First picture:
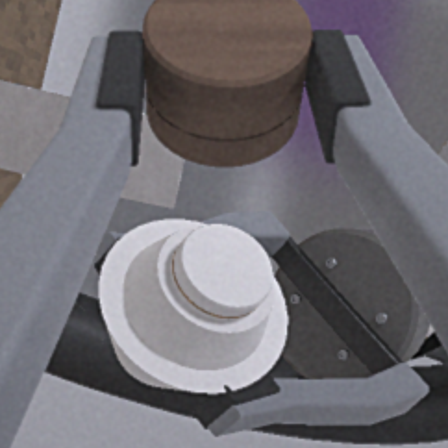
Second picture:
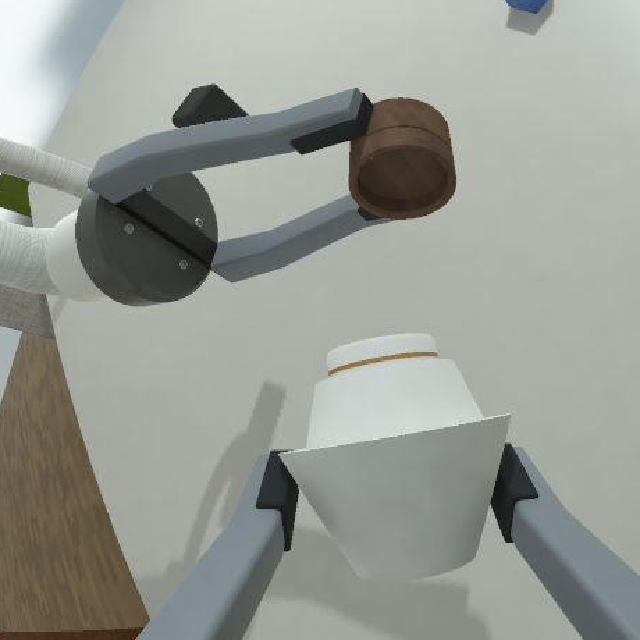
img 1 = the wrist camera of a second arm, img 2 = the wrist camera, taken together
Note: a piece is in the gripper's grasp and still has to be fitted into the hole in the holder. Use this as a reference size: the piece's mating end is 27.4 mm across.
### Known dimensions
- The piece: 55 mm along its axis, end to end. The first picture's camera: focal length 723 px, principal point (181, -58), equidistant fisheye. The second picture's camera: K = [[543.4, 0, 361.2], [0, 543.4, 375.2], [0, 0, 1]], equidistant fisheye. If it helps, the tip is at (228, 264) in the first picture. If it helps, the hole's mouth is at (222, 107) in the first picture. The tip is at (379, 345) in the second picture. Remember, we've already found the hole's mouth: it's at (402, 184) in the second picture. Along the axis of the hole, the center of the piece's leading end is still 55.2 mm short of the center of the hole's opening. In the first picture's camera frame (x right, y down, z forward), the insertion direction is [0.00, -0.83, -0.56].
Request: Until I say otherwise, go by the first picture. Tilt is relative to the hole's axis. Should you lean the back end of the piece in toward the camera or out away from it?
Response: away
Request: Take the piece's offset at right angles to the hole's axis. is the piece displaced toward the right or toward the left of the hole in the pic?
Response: toward the right
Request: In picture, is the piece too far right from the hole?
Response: Yes
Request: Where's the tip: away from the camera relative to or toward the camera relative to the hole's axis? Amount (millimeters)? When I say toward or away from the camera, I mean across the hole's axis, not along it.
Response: Toward, 6 mm
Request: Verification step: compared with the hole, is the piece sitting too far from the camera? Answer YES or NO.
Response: NO
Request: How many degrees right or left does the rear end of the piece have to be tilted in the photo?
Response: 21° right.
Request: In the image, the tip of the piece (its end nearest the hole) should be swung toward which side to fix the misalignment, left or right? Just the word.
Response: left
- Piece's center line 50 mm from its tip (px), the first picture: (164, 339)
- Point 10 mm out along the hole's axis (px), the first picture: (221, 137)
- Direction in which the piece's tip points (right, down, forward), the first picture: [0.36, -0.78, -0.51]
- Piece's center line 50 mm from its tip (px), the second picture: (413, 543)
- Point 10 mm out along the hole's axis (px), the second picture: (404, 208)
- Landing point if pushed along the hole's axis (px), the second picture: (377, 185)
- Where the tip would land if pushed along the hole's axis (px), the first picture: (241, 130)
